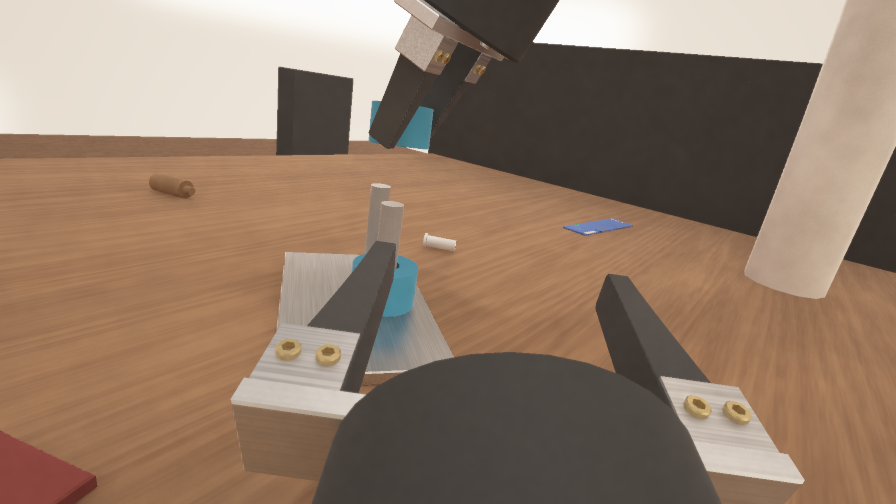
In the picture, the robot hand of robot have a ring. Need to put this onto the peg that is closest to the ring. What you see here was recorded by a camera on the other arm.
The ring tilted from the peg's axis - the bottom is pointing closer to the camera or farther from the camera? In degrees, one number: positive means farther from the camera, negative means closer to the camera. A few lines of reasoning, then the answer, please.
If it were straight, the ring would be seen about 83° from end-on
It's seen about 88° from end-on
Its tail end leans 88 - 83 = 5° farther from the camera, so its bottom points closer to the camera
=> -5
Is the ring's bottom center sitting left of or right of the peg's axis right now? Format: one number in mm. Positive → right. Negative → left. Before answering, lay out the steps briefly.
Bottom at (398, 145), peg at (381, 185)
Gap along the axis ≈ 23.3 mm
Pushed straight on, it lands at (394, 187)
Its miss has a component of 13.3 px right
Scale that way ≈ 1.79 px/mm
Offset = 13.3 / 1.79 = 7.4 mm
=> 7.4
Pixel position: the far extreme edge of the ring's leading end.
(398, 144)
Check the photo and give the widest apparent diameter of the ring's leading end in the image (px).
61 px
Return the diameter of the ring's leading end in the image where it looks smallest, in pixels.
2 px
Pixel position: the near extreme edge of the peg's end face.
(380, 187)
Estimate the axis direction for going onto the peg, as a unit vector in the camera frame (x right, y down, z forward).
[-0.15, 0.93, 0.33]
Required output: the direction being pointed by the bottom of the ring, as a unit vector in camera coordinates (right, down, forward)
[-0.13, 0.96, 0.24]
